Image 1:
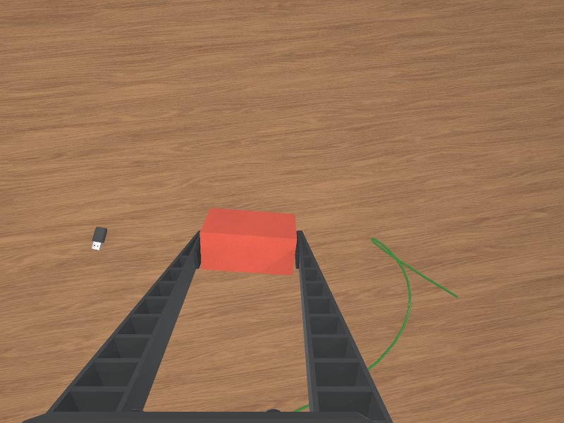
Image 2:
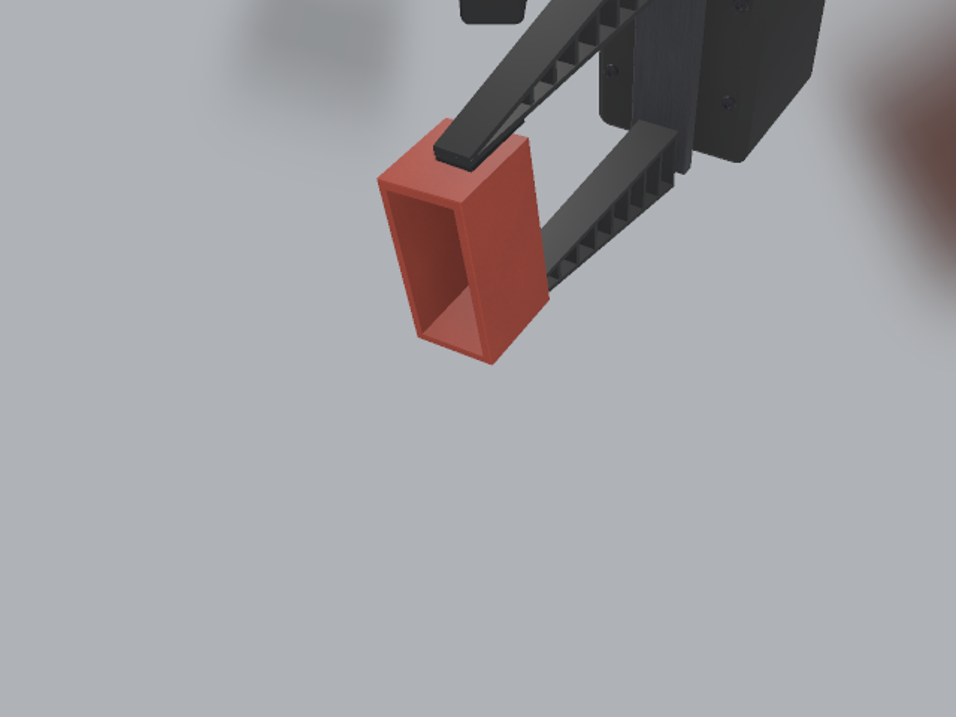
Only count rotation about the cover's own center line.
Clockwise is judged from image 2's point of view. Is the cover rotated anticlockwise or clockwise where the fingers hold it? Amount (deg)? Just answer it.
5° anticlockwise
